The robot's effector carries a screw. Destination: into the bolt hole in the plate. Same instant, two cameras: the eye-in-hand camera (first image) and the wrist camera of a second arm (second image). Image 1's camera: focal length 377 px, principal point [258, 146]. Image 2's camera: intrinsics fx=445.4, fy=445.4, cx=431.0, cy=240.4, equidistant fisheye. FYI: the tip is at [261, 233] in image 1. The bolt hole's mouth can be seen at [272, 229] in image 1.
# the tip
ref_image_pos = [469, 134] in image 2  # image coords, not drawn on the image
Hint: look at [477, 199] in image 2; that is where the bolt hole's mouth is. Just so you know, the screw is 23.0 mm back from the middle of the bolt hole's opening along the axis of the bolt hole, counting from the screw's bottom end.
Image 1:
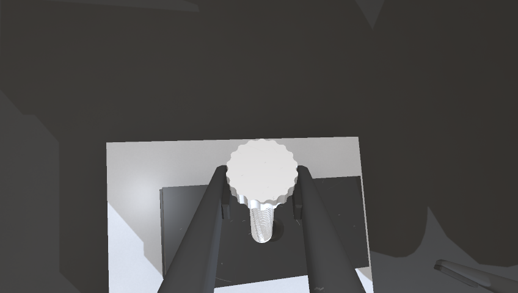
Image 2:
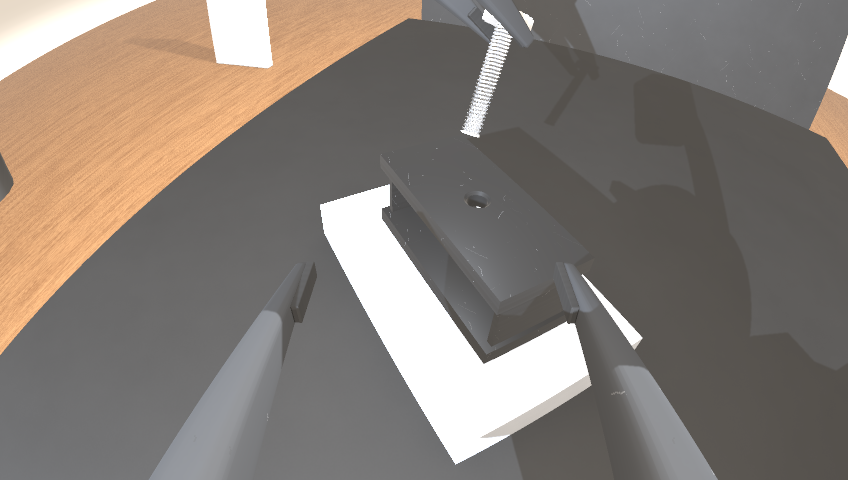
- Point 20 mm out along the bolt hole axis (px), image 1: [288, 232]
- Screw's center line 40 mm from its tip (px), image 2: [501, 37]
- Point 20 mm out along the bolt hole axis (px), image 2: [483, 157]
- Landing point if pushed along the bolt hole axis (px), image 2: [464, 182]
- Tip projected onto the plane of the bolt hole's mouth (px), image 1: [246, 228]
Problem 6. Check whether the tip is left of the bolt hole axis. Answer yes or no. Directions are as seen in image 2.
Yes
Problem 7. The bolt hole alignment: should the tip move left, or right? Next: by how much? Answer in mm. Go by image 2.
Right, 6.2 mm
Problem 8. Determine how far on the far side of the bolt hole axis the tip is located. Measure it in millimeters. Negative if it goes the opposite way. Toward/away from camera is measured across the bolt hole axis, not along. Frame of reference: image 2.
10.3
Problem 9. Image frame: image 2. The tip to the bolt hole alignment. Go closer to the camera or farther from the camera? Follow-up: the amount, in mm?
Closer, 10.3 mm
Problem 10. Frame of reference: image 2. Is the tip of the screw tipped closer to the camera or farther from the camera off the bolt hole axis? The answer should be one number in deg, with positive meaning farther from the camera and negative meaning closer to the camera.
-27
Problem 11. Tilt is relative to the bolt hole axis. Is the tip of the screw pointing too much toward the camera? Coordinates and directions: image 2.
Yes
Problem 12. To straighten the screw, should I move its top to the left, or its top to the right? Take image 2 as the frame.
Top to the left
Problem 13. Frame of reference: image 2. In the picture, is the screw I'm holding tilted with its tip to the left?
Yes
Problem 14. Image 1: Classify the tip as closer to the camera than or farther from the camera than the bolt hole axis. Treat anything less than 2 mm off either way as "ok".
Closer
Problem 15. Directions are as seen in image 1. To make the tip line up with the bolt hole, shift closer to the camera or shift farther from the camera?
Farther
